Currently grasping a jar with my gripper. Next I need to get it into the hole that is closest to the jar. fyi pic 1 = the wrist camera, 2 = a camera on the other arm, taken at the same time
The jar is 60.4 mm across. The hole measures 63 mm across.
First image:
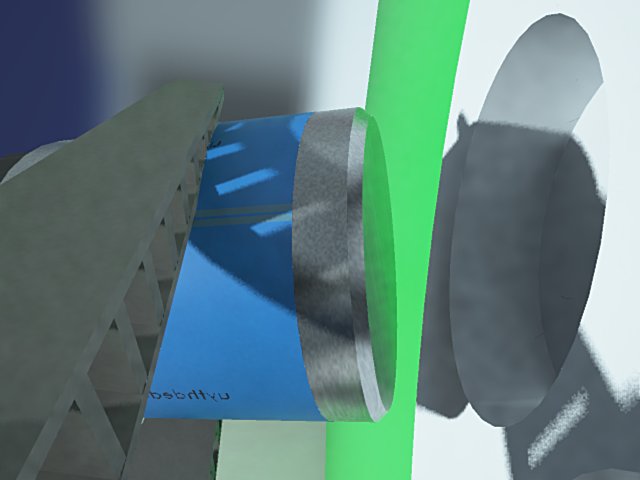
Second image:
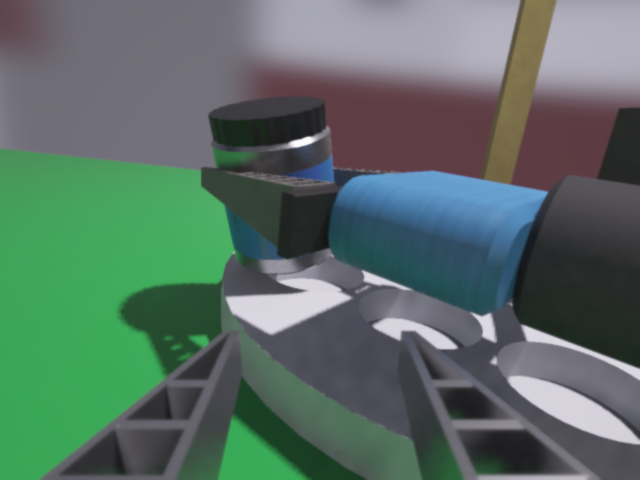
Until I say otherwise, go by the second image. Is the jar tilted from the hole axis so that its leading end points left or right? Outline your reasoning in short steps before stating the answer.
Leading end at (287, 248)
50 mm back along its center line: (275, 166)
If it were straight, that would be at (295, 162)
The difference has a component of 18.1 px left
At about 1.86 px/mm, that's 18.1 / 1.86 = 9.7 mm
Its back end leans asin(9.7 / 50) = 11° that way, so its leading end points right
=> right
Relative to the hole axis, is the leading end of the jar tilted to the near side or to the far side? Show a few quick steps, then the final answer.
If it were straight, the jar would be seen about 71° from end-on
It's seen about 61° from end-on
Its back end leans 71 - 61 = 10° to the near side, so its leading end points to the far side
=> far side
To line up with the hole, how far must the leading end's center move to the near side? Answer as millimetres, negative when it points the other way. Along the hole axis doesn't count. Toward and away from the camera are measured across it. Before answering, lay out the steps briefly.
The second image: leading end at (287, 248), hole at (314, 269)
The first image: leading end at (383, 261), hole at (501, 223)
Let g be the gap along the axis, d the offset away from the second image's camera, and s the offset to the right in the second image
s ≈ -17.7 mm
In the second image it looks 10.9 mm out along the axis: 0.93 g + 0.37 d + 0.01 s = 10.9
In the first image it looks 10.4 mm across the axis (down is positive): -1.0 d = 10.4
Solving: g = 16.0 mm, d = -10.4 mm
=> -10.4
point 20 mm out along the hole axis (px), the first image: (378, 208)
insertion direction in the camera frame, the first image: [0.99, 0.12, -0.01]
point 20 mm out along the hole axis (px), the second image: (317, 239)
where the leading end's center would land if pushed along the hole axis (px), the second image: (285, 273)
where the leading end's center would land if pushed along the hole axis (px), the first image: (464, 271)
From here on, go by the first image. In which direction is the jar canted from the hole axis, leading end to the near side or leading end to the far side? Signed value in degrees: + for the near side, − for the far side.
+12
